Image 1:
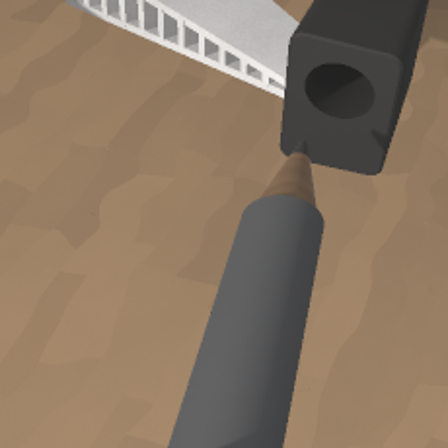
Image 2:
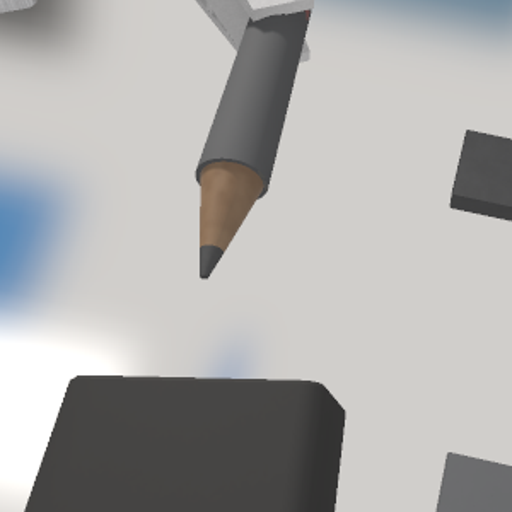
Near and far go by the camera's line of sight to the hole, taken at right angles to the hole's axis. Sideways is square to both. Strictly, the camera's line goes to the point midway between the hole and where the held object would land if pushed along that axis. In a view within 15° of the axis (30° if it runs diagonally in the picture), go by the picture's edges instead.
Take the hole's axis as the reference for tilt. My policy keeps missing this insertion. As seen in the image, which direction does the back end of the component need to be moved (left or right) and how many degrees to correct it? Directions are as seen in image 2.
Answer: Left, 2 degrees
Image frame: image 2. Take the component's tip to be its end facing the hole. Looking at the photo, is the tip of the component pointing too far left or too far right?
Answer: It's pointing too far left.
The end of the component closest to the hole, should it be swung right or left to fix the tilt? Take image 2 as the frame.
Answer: It should be swung right.
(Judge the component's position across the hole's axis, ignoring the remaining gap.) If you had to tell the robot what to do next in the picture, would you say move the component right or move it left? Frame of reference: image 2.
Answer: I'd say move it right.
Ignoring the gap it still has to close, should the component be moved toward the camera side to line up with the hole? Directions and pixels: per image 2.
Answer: No
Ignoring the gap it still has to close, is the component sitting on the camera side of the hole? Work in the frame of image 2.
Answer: Yes
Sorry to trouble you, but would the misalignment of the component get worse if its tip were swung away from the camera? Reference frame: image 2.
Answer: No
